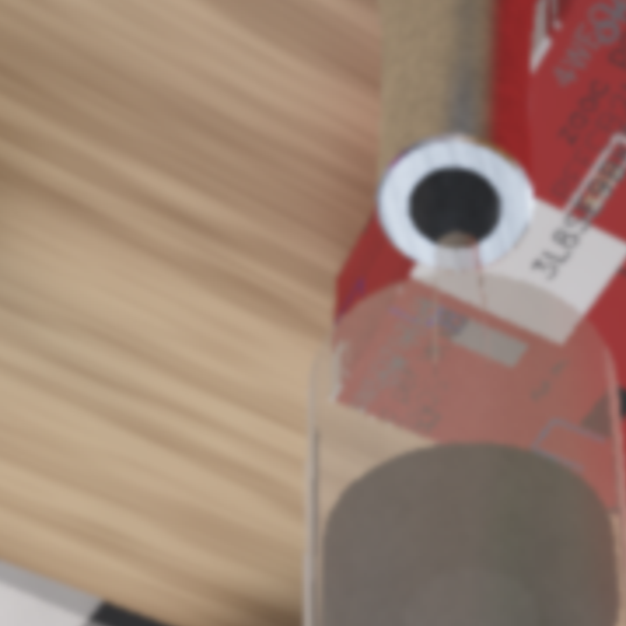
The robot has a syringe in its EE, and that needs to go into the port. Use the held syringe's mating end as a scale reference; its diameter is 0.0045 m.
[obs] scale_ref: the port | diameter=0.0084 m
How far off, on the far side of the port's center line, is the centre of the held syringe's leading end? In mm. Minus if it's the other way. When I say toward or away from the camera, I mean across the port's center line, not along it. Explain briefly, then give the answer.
Tip at (457,251), port at (454,208)
Gap along the axis ≈ 10.8 mm
Pushed straight in, it lands at (458,164)
Its miss has a component of 44.4 px towards the camera
Scale that way ≈ 10.23 px/mm
Offset = 44.4 / 10.23 = 4.3 mm
So: -4.3
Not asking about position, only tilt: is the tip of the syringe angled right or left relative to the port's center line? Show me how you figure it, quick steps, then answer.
Tip at (457,251)
30 mm back along its center line: (468,529)
If it were straight, that would be at (453,528)
The difference has a component of 14.3 px right
At about 13.51 px/mm, that's 14.3 / 13.51 = 1.1 mm
Its back end leans asin(1.1 / 30) = 2° that way, so its tip points left
So: Left
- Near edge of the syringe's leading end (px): (457,232)
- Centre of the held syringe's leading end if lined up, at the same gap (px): (453,294)
